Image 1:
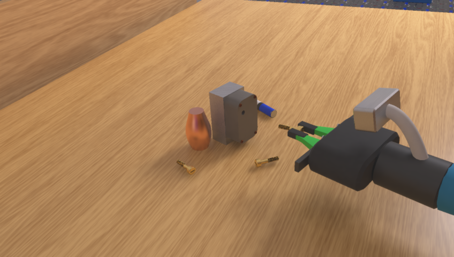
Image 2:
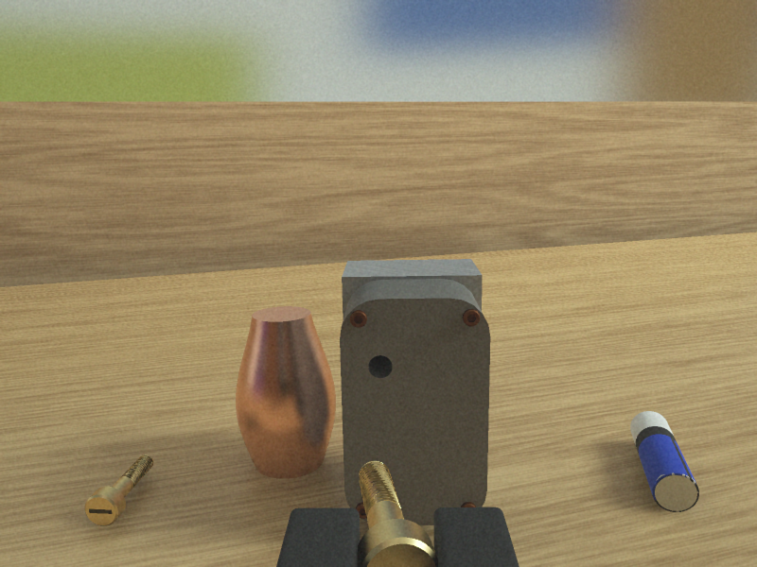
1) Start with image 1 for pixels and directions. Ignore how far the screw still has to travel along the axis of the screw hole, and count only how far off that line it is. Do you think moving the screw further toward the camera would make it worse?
Yes
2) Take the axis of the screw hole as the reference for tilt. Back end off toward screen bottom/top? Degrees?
Toward screen top, 9°
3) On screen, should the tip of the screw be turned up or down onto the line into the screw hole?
up
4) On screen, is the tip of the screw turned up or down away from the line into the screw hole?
down
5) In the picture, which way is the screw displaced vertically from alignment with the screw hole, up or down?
Up
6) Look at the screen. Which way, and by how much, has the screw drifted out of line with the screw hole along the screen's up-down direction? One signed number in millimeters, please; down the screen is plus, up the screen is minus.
-1 mm
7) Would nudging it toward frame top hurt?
Yes
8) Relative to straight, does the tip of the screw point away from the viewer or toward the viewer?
toward
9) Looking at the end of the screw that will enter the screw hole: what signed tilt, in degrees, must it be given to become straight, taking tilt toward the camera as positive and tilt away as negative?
-4°
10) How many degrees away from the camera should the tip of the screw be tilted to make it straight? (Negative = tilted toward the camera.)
4°
